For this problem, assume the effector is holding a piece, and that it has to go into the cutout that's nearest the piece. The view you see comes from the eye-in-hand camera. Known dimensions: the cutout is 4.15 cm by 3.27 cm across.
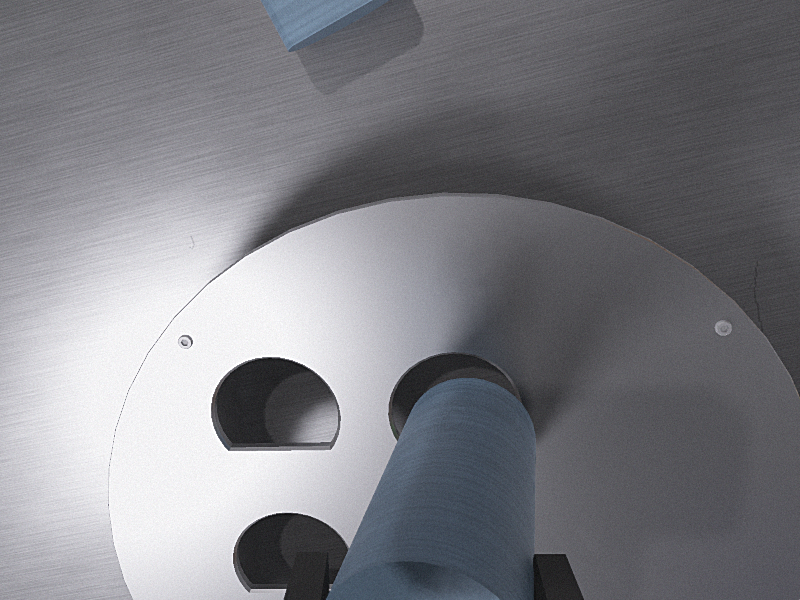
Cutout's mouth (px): (454, 413)
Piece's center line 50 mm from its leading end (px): (450, 524)
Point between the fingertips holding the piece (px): (430, 575)
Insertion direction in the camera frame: [0.06, -0.32, 0.94]
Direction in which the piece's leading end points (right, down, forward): [0.20, -0.22, 0.96]
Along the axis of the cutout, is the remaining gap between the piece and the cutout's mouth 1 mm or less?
No
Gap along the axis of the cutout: 7.5 mm
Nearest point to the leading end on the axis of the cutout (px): (455, 425)
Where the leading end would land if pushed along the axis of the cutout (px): (468, 427)
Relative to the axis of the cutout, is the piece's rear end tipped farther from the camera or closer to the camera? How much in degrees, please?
Closer, 6°
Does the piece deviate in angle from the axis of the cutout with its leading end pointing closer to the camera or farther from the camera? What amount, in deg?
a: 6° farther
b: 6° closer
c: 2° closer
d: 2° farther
a
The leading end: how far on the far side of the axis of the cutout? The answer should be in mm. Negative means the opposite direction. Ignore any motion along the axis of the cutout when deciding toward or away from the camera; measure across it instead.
5.3
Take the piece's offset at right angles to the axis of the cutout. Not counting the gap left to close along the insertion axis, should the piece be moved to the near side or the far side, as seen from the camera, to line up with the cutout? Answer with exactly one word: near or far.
near
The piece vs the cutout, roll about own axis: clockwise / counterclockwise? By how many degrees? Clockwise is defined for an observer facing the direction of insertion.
Clockwise, 3°
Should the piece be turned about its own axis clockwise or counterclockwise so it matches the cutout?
Counterclockwise
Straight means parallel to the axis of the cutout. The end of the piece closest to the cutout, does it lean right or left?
It leans right.
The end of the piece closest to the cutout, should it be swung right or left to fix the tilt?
It should be swung left.
